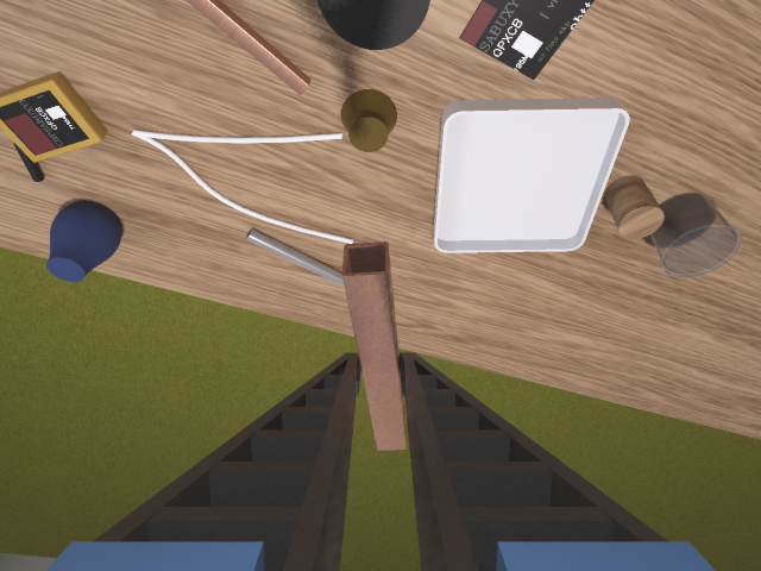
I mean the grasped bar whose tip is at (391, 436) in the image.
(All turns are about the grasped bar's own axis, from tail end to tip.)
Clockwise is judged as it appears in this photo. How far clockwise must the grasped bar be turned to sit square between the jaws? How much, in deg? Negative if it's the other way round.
0
